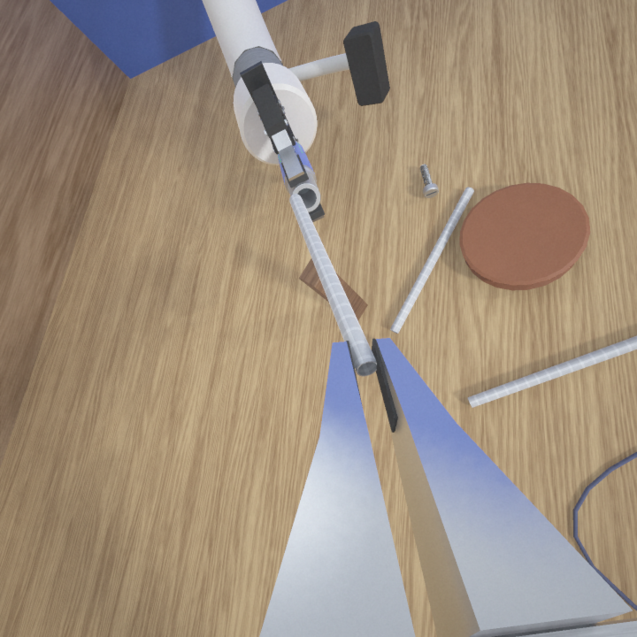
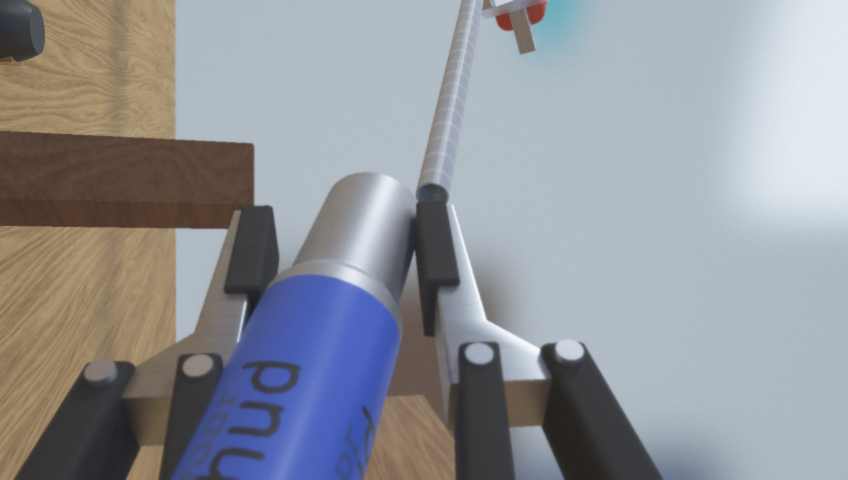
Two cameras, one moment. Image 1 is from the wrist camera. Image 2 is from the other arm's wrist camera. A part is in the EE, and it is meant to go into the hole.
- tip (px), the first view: (295, 199)
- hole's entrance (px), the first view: (306, 198)
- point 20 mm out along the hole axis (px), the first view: (310, 209)
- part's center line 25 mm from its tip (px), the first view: (302, 215)
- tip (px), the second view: (432, 196)
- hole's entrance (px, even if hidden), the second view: (374, 213)
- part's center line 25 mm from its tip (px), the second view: (442, 144)
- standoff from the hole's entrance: 19.2 mm
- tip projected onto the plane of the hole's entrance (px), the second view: (419, 241)
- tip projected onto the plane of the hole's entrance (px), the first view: (292, 189)

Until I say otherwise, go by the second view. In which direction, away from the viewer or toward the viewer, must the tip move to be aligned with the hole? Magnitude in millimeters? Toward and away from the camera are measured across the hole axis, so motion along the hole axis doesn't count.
3.6 mm toward

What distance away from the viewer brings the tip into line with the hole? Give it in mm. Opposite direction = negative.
-3.6

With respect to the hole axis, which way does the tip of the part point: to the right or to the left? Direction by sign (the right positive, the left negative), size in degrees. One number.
3

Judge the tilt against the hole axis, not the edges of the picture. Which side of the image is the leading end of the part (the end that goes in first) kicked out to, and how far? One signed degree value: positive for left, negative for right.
-3°

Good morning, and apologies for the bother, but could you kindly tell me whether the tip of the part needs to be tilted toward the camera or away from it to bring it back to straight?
Toward

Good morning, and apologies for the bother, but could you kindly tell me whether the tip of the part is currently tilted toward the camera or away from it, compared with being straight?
Away

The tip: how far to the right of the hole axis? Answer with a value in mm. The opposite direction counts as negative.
12.1

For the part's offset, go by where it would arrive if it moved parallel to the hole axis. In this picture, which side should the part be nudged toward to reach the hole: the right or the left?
It should be nudged toward the left.
